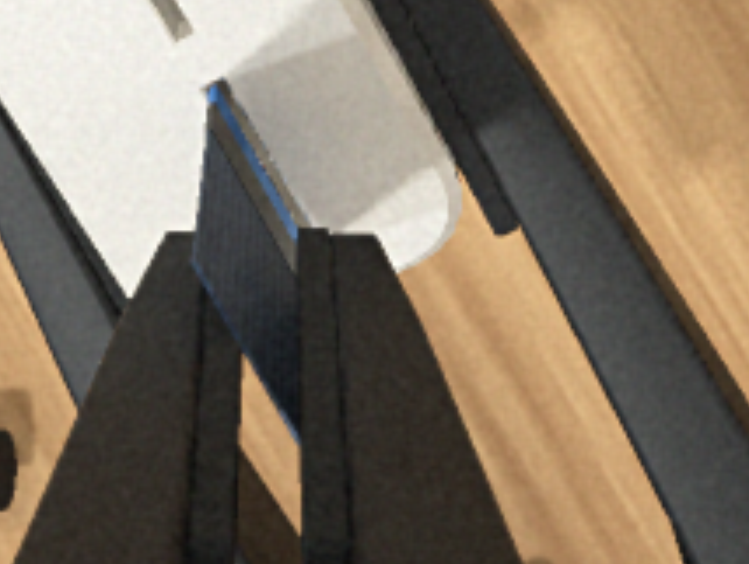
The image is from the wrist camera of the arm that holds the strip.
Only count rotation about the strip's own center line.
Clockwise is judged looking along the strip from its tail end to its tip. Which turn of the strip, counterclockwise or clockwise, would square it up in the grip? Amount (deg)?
28° clockwise

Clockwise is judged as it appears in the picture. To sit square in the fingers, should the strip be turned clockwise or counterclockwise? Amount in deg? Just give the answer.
28° clockwise

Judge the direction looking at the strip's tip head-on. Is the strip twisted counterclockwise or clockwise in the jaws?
clockwise

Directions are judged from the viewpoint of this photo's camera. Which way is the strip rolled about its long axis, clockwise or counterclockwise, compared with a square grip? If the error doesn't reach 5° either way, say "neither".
counterclockwise
